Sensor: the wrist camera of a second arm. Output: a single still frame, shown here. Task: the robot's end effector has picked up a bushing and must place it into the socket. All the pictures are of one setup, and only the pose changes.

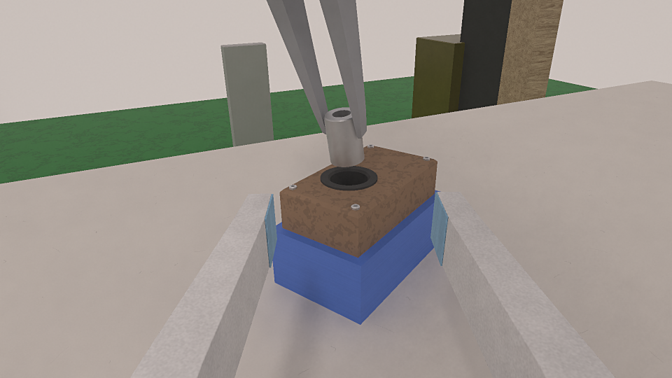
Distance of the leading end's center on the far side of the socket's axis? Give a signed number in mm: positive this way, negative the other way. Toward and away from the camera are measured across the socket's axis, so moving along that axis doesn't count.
0.6
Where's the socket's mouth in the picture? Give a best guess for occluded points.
(348, 176)

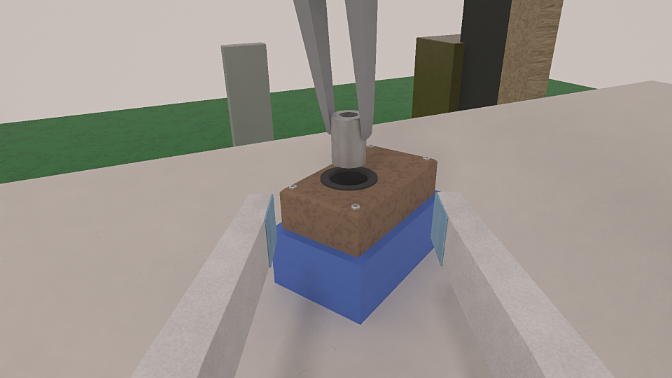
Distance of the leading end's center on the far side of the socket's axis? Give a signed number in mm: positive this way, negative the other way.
0.0
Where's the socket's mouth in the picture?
(348, 176)

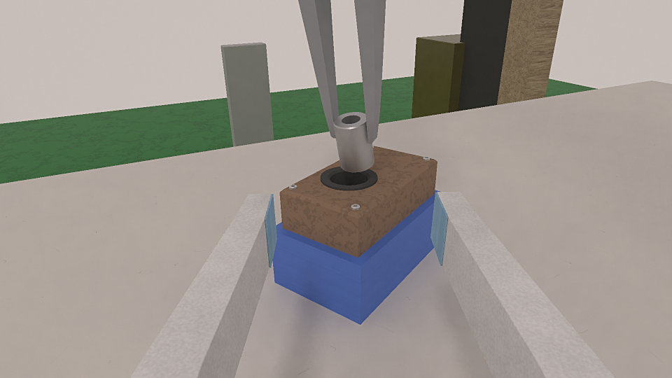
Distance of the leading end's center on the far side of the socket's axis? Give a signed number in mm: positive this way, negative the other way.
0.3
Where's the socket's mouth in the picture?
(348, 176)

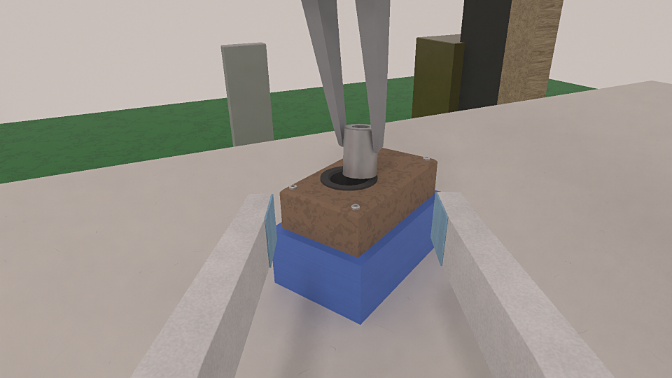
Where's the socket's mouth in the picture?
(348, 176)

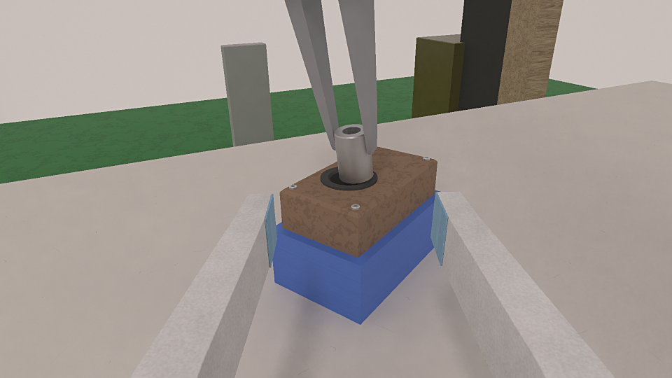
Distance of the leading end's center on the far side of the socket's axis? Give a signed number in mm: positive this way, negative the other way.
-2.5
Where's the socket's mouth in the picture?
(348, 176)

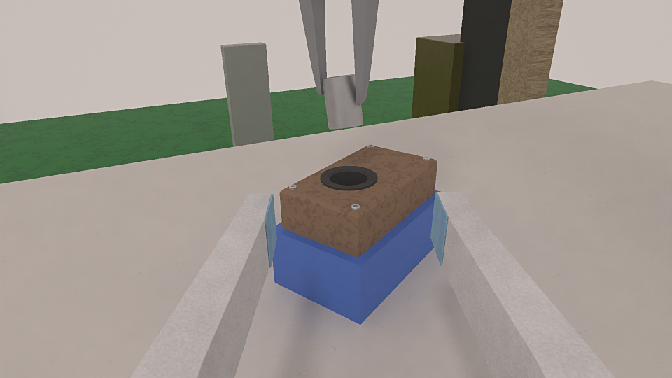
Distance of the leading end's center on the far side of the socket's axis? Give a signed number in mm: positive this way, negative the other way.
5.0
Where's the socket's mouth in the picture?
(348, 176)

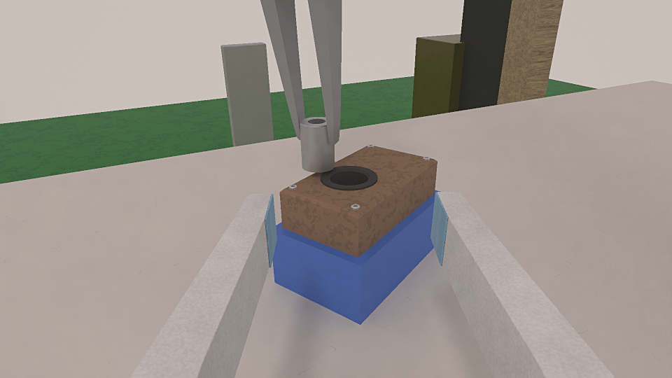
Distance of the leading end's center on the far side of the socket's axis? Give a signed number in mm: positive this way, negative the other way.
9.4
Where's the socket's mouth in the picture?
(348, 176)

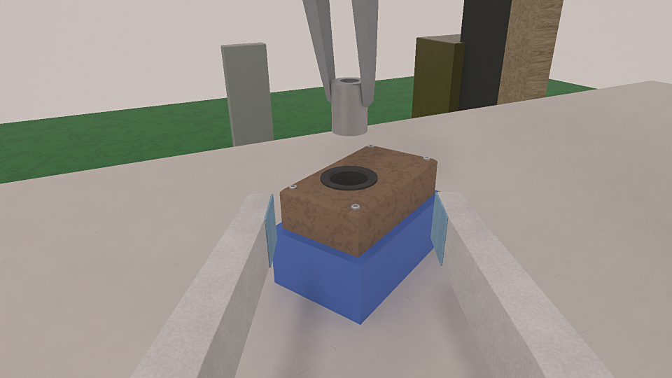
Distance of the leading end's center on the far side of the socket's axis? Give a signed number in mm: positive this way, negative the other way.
0.7
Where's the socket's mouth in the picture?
(348, 176)
